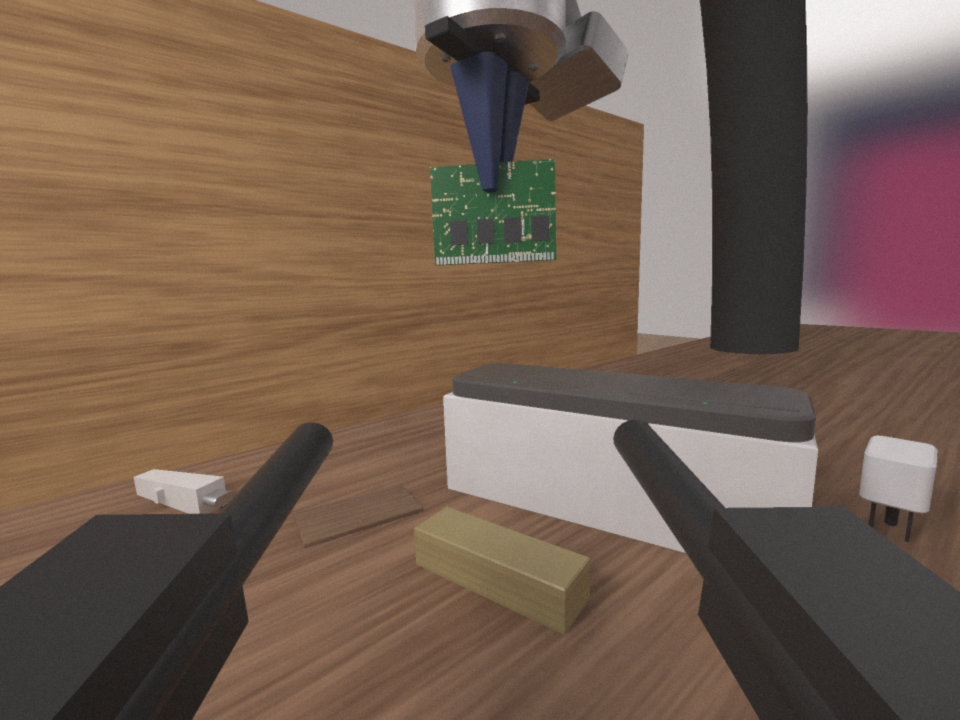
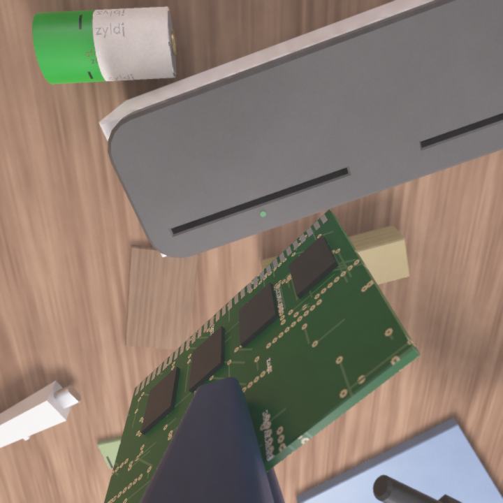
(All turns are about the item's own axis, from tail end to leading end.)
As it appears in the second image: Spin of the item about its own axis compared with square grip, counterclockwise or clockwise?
Counterclockwise

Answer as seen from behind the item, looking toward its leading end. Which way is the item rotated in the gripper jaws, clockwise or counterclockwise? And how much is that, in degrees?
26° counterclockwise

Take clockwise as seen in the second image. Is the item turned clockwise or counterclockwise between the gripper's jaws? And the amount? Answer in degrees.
26° counterclockwise

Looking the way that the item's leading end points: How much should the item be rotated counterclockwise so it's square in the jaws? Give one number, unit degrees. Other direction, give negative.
-26
